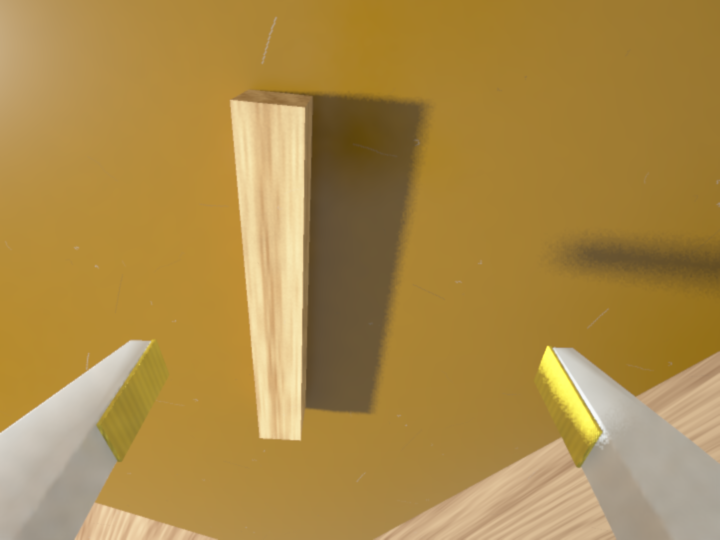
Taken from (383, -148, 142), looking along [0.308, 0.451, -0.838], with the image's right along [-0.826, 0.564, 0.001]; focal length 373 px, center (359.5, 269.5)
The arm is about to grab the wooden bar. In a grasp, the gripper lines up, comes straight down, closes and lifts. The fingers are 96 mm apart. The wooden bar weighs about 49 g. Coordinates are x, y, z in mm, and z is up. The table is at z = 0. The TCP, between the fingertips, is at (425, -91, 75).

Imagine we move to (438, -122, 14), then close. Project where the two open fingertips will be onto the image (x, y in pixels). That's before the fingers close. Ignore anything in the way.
(141, 197) and (406, 202)

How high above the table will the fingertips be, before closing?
14 mm

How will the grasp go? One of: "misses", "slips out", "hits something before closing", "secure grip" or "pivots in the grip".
secure grip
